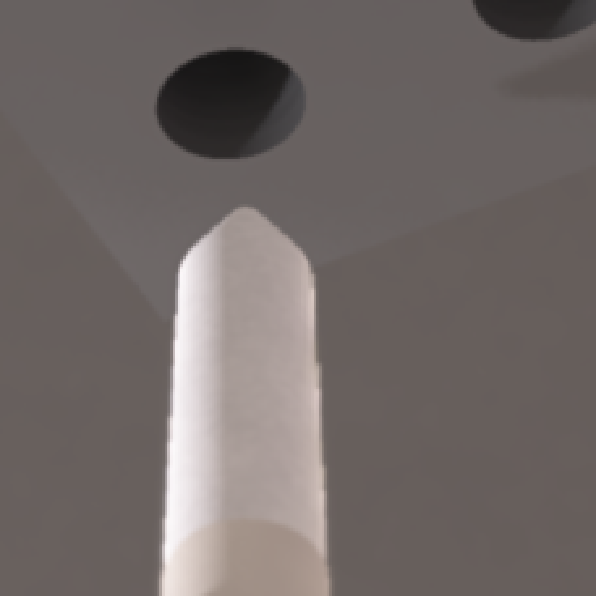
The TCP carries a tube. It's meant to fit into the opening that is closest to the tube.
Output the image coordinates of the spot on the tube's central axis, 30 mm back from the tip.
(245, 491)

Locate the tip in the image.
(245, 220)

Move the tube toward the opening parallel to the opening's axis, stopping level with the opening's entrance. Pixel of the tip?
(232, 104)

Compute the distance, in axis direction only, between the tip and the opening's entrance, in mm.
11.9 mm

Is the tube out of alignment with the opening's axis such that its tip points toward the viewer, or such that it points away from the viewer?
Away

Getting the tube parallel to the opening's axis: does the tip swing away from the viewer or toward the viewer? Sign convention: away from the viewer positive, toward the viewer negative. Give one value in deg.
-15

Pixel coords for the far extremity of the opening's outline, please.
(237, 159)

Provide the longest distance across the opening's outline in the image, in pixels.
151 px

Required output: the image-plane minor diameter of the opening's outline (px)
110 px

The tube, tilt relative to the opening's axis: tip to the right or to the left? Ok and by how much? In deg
Right, 3 degrees

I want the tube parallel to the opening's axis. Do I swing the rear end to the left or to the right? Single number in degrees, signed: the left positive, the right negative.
-3
